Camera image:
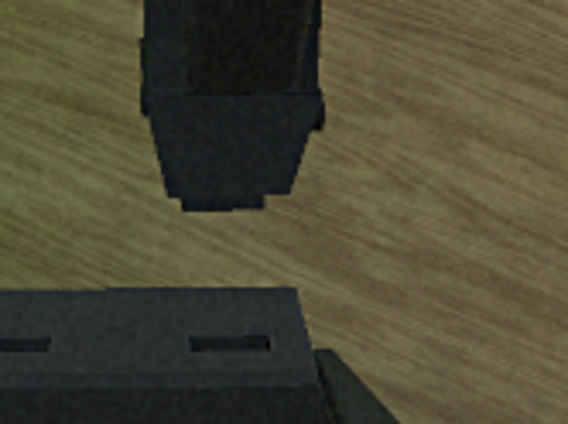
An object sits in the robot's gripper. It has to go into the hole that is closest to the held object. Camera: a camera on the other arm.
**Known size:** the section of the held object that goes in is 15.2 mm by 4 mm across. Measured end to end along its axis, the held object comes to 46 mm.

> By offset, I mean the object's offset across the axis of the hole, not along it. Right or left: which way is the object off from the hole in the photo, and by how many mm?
Left, 3.3 mm

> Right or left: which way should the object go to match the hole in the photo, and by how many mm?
Right, 3.3 mm

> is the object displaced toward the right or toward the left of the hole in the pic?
toward the left

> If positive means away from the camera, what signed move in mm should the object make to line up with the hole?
-2.9 mm
